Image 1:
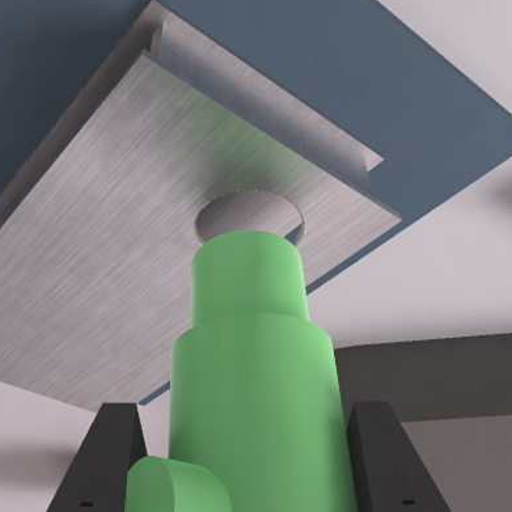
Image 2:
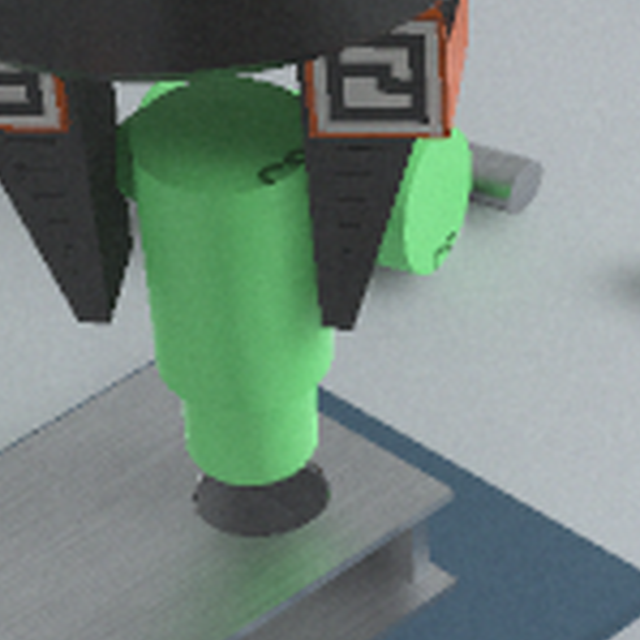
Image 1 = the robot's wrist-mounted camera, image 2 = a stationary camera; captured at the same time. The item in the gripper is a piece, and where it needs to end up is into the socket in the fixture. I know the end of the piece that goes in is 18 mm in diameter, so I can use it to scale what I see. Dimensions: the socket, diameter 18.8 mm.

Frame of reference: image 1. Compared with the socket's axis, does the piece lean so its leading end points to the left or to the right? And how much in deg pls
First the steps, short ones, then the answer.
Leading end at [246, 261]
30 mm back along its center line: [257, 453]
If it were straight, that would be at [251, 445]
The difference has a component of 5.9 px to the right
At about 7.71 px/mm, that's 5.9 / 7.71 = 0.8 mm
Its tail end leans asin(0.8 / 30) = 2° that way, so its leading end points to the left
=> left, 2°
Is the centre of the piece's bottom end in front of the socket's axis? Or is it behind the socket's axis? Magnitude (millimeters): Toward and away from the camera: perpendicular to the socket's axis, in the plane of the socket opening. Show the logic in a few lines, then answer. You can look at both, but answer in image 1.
Image 1: leading end at [246, 261], socket at [249, 229]
Image 2: leading end at [252, 442], socket at [261, 492]
Let g be the gap along the axis, d the offset away from image 1's camera, and s the offset to the right in image 1
s ≈ -0.7 mm
In image 1 it looks 5.2 mm out along the axis: 0.75 g + 0.67 d = 5.2
In image 2 it looks 6.9 mm out along the axis: 0.79 g - 0.6 d - 0.1 s = 6.9
Solving: g = 7.9 mm, d = -1.0 mm
=> in front, 1.0 mm
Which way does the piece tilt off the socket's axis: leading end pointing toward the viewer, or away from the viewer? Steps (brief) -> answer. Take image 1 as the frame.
If it were straight, the piece would be seen about 51° from end-on
It's seen about 57° from end-on
Its tail end leans 57 - 51 = 6° away from the viewer, so its leading end points toward the viewer
=> toward
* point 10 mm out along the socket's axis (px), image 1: [250, 275]
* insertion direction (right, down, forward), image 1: [-0.01, -0.67, 0.74]
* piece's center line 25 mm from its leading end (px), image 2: [239, 299]
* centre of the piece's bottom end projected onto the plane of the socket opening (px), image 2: [257, 488]
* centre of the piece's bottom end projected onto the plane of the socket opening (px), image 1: [244, 225]
